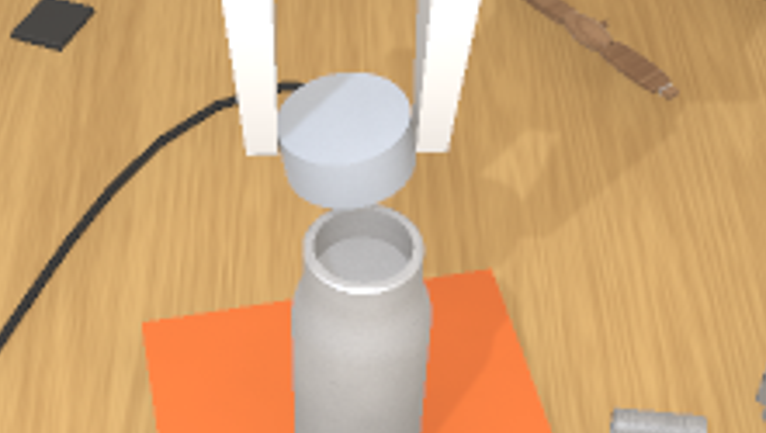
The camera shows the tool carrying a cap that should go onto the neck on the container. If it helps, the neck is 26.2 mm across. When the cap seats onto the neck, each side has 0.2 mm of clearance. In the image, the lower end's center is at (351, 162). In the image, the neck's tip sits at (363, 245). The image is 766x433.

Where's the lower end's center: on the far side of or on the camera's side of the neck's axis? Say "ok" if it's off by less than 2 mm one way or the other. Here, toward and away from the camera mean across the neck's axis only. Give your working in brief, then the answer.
Lower end at (351, 162), neck at (363, 245)
Gap along the axis ≈ 2.4 mm
Pushed straight on, it lands at (350, 169)
Its miss has a component of 75.3 px away from the camera
Scale that way ≈ 3.26 px/mm
Offset = 75.3 / 3.26 = 23.1 mm
=> far side

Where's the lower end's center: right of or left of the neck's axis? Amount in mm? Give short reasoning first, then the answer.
Lower end at (351, 162), neck at (363, 245)
Gap along the axis ≈ 2.4 mm
Pushed straight on, it lands at (350, 169)
Its miss has a component of 14.5 px left
Scale that way ≈ 4.53 px/mm
Offset = 14.5 / 4.53 = 3.2 mm
=> left, 3.2 mm

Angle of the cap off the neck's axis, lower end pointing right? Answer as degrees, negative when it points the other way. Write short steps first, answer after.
Lower end at (351, 162)
10 mm back along its center line: (345, 130)
If it were straight, that would be at (351, 129)
The difference has a component of 6.2 px left
At about 4.55 px/mm, that's 6.2 / 4.55 = 1.4 mm
Its top leans asin(1.4 / 10) = 8° that way, so its lower end points right
=> 8

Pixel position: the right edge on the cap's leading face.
(416, 157)
